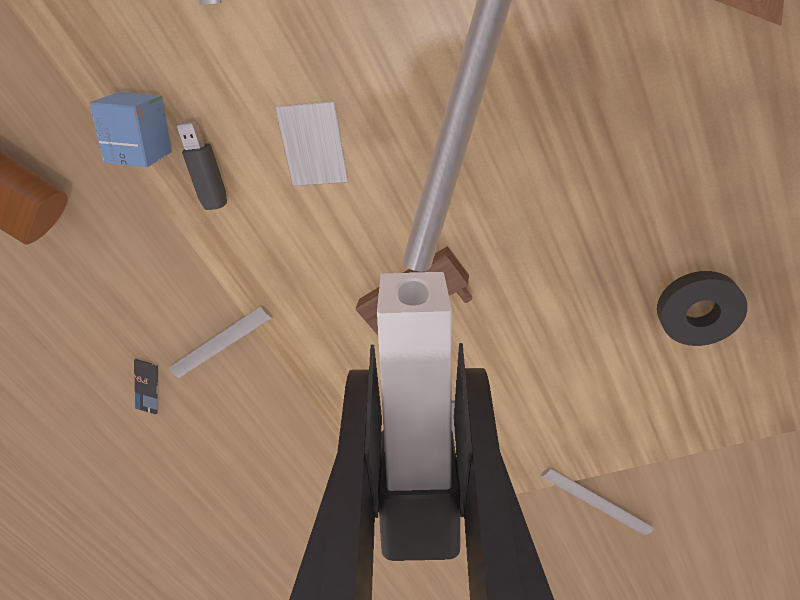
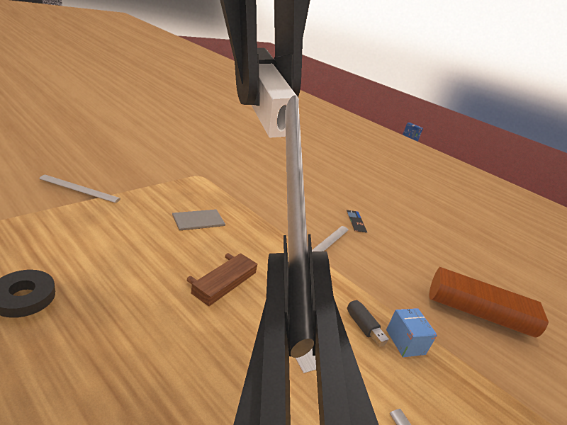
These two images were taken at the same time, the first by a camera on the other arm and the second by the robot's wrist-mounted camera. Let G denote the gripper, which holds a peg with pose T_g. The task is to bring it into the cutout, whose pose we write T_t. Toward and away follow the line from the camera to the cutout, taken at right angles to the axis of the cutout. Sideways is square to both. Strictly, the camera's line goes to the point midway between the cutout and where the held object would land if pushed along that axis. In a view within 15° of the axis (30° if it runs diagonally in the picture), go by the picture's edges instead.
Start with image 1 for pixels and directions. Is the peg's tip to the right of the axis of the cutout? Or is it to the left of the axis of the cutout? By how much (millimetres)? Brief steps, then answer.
Tip at (416, 262), cutout at (413, 290)
Gap along the axis ≈ 7.3 mm
Pushed straight in, it lands at (418, 313)
Its miss has a component of 4.4 px right
Scale that way ≈ 6.94 px/mm
Offset = 4.4 / 6.94 = 0.6 mm
Answer: Right, 0.6 mm

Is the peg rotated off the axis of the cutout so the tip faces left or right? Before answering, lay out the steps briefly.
Tip at (416, 262)
20 mm back along its center line: (462, 108)
If it were straight, that would be at (413, 101)
The difference has a component of 50.3 px right
At about 8.35 px/mm, that's 50.3 / 8.35 = 6.0 mm
Its back end leans asin(6.0 / 20) = 17° that way, so its tip points left
Answer: Left

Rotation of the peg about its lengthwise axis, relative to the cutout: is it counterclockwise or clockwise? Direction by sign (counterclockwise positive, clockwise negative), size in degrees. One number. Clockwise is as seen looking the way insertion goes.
-8

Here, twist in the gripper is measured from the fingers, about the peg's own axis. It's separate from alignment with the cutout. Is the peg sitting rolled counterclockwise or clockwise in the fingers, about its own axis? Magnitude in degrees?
Clockwise, 19°

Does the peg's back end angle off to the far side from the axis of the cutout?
Yes

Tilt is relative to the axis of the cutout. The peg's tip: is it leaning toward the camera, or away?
toward

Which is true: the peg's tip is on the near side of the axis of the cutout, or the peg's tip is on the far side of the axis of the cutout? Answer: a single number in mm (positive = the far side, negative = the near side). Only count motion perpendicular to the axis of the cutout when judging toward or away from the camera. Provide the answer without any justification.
-8.6

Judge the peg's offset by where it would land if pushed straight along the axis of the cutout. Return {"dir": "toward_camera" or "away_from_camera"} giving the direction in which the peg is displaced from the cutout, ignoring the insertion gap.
{"dir": "toward_camera"}
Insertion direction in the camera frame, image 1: [0.03, 0.92, 0.38]
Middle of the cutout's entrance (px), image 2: (283, 118)
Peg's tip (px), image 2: (291, 107)
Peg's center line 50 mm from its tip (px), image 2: (296, 212)
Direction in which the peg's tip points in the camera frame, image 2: [-0.01, -0.74, 0.67]
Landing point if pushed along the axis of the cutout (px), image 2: (284, 97)
